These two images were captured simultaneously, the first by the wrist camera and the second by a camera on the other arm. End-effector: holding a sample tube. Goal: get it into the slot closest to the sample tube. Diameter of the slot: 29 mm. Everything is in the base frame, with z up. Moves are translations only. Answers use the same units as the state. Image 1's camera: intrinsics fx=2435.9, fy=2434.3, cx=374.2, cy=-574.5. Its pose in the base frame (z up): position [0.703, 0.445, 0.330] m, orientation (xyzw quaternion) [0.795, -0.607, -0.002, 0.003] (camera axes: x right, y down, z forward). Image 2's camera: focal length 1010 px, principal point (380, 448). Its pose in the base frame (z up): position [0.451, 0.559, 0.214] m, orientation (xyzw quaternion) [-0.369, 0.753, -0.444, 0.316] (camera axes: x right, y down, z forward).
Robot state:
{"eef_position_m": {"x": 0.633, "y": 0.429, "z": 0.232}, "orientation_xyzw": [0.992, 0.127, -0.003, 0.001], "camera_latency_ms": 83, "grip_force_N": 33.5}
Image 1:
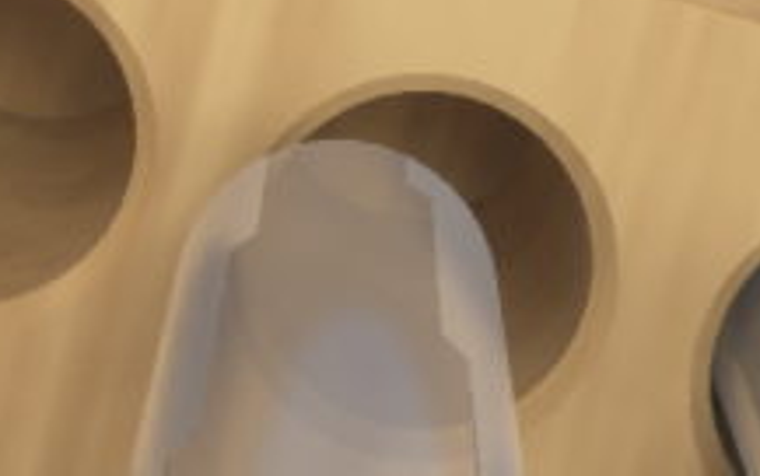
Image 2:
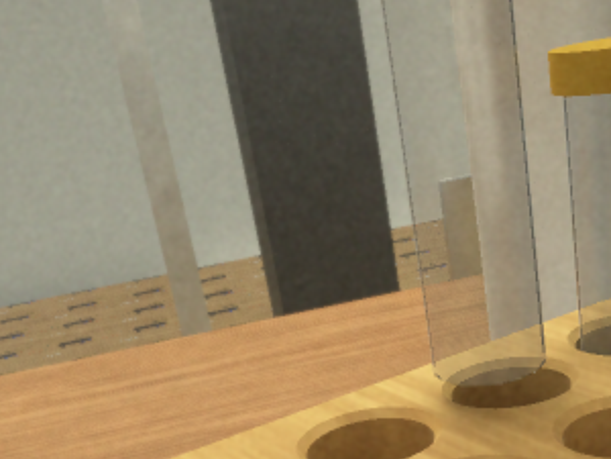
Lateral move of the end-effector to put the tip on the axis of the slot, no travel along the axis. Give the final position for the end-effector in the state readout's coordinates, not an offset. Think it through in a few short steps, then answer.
Now at {"x": 0.633, "y": 0.429, "z": 0.232}
Move by {"x": 0.002, "y": -0.007, "z": 0.000}
x: 0.633 + 0.002 = 0.635
y: 0.429 - 0.007 = 0.422
z: 0.232 + 0.000 = 0.232
=> {"x": 0.635, "y": 0.422, "z": 0.232}
